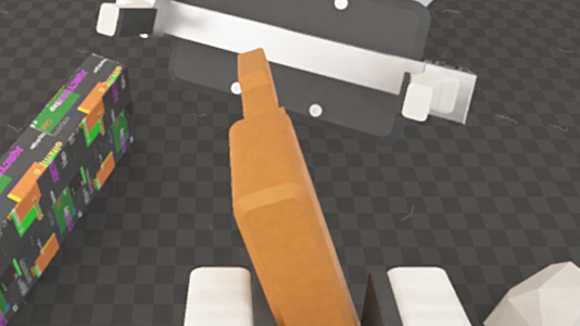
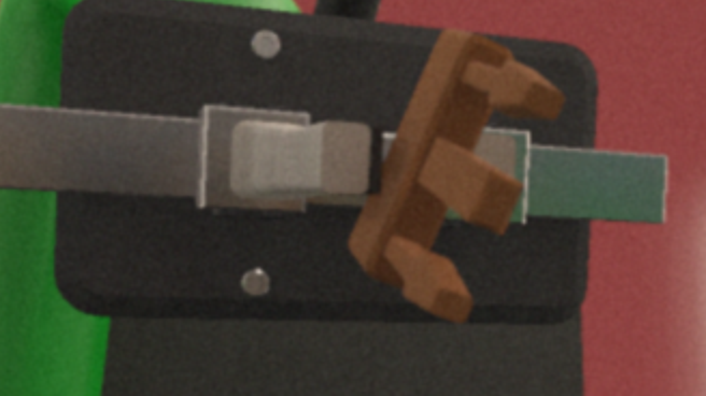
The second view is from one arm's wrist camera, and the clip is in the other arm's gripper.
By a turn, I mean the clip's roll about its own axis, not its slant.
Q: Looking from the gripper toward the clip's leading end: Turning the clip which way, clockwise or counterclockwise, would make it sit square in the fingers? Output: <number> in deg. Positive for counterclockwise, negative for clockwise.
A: -19
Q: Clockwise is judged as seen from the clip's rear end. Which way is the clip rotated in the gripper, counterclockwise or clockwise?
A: Counterclockwise
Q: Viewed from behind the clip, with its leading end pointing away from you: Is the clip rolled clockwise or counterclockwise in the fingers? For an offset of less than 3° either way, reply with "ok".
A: Counterclockwise
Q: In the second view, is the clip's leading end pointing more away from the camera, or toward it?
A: Toward
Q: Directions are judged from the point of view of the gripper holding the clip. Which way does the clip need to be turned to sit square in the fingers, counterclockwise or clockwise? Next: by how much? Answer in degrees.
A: Clockwise, 19°
